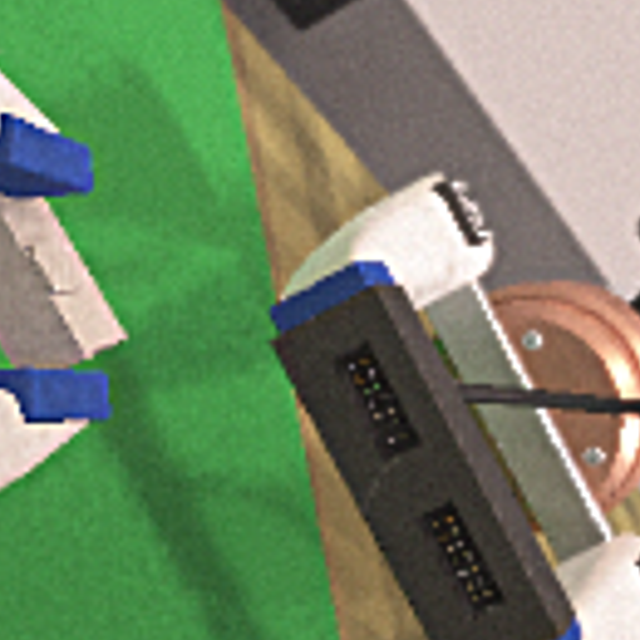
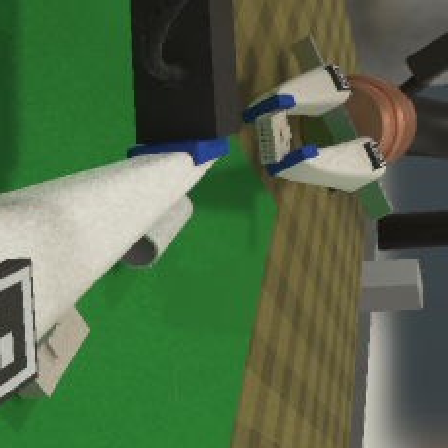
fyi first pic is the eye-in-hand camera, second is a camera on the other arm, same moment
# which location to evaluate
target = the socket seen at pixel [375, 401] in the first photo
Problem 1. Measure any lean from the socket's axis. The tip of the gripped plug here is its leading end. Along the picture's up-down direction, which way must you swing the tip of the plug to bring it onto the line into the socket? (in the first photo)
Downward
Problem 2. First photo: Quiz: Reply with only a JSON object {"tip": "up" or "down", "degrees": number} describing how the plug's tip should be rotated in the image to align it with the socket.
{"tip": "down", "degrees": 5}
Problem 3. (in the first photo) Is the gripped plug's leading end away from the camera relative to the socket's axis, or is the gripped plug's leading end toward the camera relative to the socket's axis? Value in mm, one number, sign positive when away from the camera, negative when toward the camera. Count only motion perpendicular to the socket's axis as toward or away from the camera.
17.2
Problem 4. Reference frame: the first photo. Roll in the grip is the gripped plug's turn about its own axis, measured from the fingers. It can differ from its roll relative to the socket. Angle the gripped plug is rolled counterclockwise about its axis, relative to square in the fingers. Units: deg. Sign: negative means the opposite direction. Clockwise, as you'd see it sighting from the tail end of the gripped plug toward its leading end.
23
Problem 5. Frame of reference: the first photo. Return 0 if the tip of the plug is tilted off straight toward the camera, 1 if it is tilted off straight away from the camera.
1
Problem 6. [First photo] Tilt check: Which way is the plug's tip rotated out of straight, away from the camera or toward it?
The tip is rotated 7° away from the camera.
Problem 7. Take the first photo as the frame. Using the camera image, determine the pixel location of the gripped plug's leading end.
(59,279)
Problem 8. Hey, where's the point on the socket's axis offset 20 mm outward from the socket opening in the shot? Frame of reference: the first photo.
(339,411)
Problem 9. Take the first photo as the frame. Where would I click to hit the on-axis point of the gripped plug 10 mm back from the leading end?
(25,285)
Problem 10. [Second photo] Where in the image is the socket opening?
(204,75)
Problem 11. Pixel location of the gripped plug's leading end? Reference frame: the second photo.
(266,140)
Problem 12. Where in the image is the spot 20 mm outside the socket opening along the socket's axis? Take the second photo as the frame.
(232,75)
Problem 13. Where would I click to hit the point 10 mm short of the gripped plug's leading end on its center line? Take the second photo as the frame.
(275,134)
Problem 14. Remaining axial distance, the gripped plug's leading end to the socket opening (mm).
68.2 mm
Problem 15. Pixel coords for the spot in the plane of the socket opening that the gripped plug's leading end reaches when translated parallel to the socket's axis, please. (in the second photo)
(184,167)
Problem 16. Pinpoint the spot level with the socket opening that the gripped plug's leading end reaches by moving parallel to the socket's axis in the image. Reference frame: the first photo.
(264,283)
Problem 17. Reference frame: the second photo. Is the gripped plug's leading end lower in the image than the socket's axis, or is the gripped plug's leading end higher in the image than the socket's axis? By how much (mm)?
Lower, 27.0 mm
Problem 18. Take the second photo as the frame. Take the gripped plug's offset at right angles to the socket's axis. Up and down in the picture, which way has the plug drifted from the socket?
Down
